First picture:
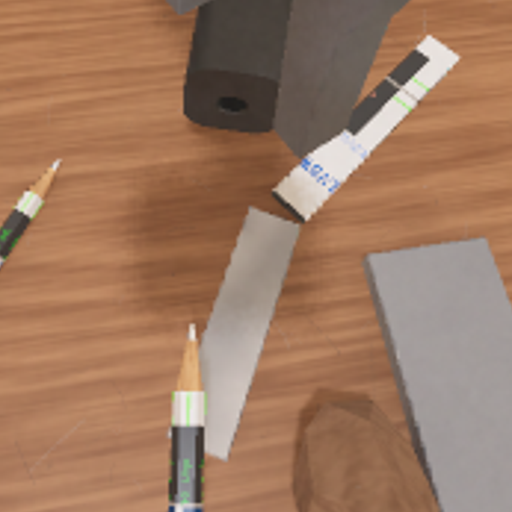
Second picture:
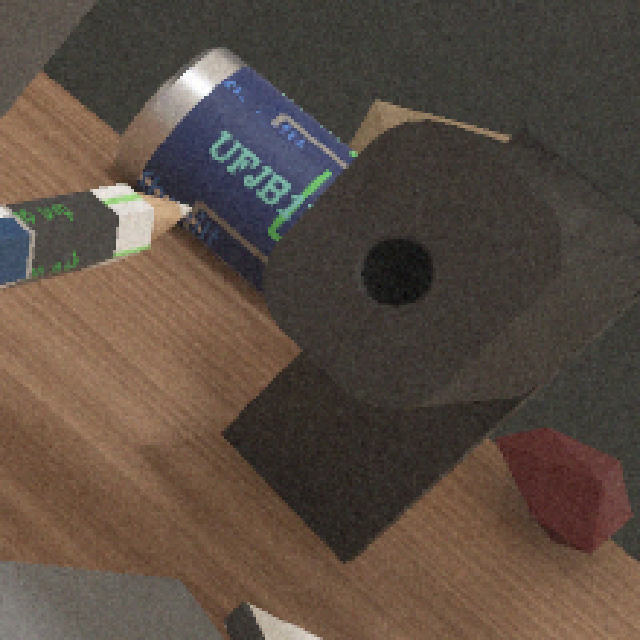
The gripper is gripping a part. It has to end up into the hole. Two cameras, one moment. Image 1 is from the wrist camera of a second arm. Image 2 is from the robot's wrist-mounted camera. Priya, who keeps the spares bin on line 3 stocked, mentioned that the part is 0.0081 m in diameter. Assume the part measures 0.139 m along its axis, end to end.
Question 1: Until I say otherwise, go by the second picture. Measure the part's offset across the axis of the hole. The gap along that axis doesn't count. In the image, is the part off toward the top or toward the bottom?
Top
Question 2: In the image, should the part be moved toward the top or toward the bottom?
Bottom
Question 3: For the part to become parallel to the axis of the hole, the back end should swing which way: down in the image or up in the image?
Up
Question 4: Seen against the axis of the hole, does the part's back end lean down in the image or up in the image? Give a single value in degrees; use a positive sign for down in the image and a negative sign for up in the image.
8
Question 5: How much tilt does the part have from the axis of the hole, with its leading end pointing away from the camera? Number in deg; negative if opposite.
2
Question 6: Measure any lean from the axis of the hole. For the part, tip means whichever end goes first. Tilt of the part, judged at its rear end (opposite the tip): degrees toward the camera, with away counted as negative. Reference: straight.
2°
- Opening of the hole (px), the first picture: [231, 105]
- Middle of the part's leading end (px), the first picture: [192, 324]
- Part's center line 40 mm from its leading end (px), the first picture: [185, 499]
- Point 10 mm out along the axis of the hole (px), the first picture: [227, 133]
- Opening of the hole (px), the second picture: [394, 272]
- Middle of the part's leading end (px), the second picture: [187, 209]
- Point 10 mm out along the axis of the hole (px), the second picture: [369, 270]
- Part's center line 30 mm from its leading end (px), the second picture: [54, 236]
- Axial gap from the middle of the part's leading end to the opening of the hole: 69.6 mm
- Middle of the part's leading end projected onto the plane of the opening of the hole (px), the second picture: [402, 238]
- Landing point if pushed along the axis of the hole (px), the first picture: [224, 98]
